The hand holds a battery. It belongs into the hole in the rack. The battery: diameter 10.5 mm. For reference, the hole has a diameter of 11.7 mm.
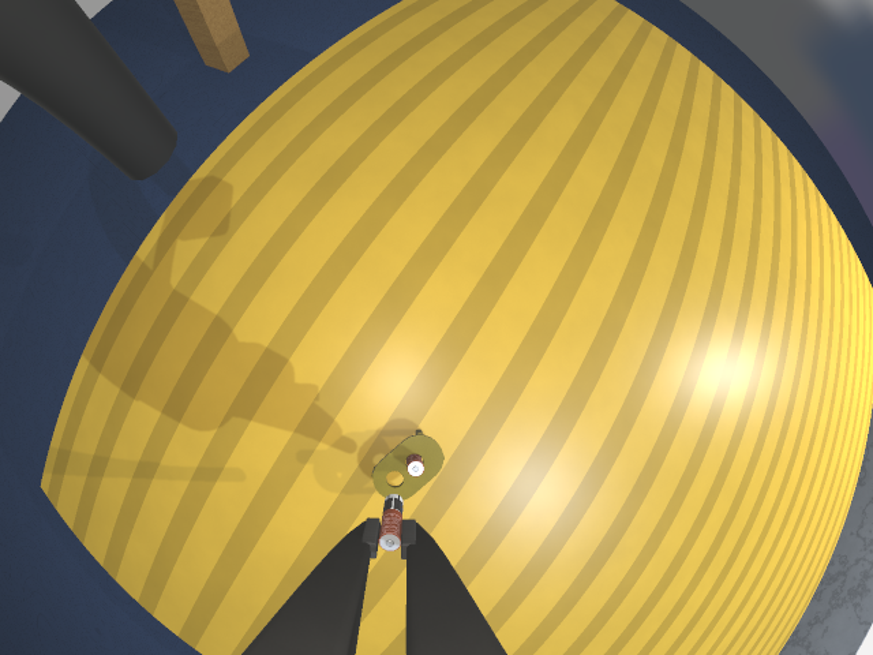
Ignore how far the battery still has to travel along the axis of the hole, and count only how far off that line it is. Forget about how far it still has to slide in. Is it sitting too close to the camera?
No

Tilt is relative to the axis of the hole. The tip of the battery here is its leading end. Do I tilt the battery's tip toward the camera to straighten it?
No.

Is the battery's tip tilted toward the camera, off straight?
Yes.

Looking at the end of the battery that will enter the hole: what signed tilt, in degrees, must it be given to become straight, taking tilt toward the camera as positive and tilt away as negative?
-8°
